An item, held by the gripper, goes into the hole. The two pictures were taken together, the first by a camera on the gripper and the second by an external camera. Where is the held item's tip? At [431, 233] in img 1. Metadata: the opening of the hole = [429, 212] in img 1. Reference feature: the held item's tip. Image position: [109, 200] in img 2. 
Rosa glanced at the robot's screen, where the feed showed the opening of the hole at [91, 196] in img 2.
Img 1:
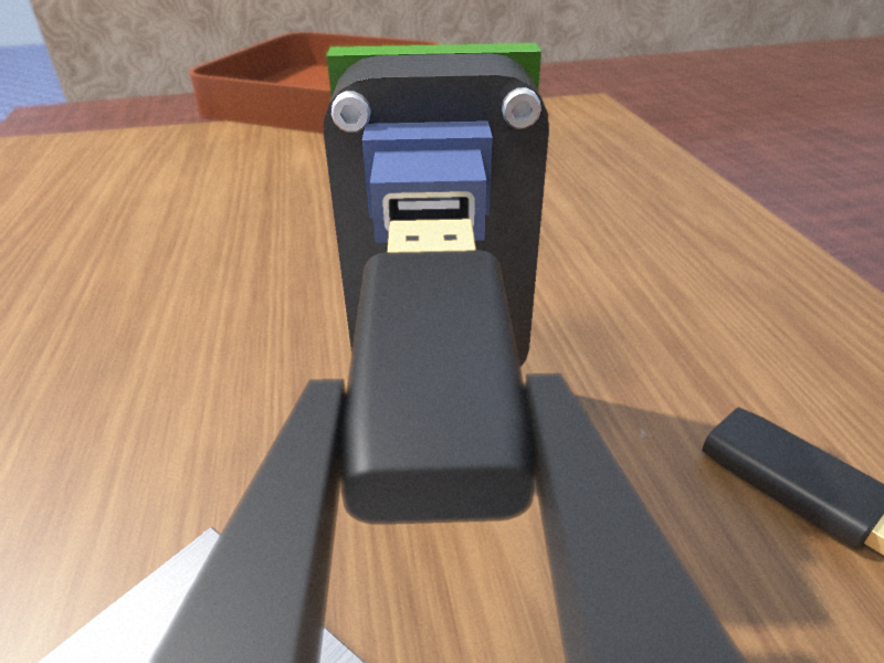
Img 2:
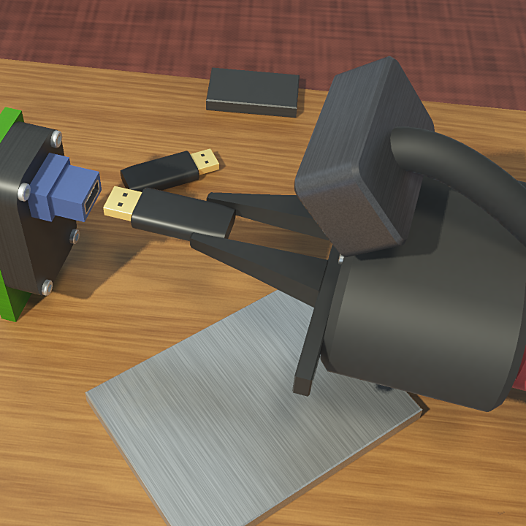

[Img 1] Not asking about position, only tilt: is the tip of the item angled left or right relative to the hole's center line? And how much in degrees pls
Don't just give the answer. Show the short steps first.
Tip at [431, 233]
30 mm back along its center line: [434, 360]
If it were straight, that would be at [434, 361]
The difference has a component of 0.2 px right
At about 9.06 px/mm, that's 0.2 / 9.06 = 0.0 mm
Its back end leans asin(0.0 / 30) = 0° that way
Answer: 0°
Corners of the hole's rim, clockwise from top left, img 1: [387, 198], [469, 196], [468, 226], [390, 228]
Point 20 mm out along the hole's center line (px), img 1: [430, 280]
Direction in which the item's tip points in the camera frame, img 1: [-0.03, -0.60, 0.80]
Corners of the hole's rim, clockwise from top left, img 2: [97, 180], [98, 190], [86, 212], [84, 203]
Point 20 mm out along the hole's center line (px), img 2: [140, 208]
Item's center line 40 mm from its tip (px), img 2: [208, 223]
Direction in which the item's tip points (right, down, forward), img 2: [-0.97, -0.23, 0.13]
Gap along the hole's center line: 7.0 mm
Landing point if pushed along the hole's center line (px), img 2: [92, 196]
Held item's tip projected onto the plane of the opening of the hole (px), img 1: [430, 212]
